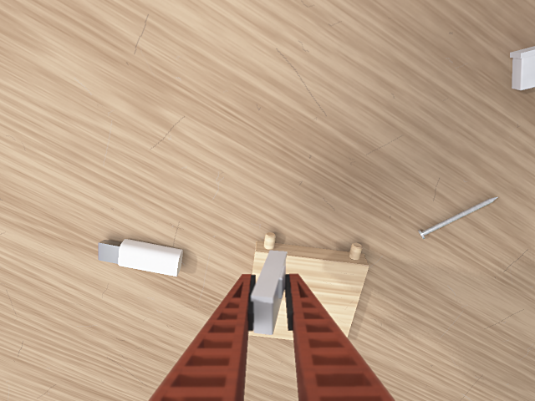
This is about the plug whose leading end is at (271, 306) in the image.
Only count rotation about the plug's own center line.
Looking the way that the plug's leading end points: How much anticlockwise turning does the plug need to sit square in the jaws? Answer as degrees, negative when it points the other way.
10
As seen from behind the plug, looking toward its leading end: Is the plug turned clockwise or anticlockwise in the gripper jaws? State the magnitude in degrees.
clockwise, 10 degrees
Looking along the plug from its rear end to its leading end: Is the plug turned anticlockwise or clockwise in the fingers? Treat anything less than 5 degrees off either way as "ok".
clockwise
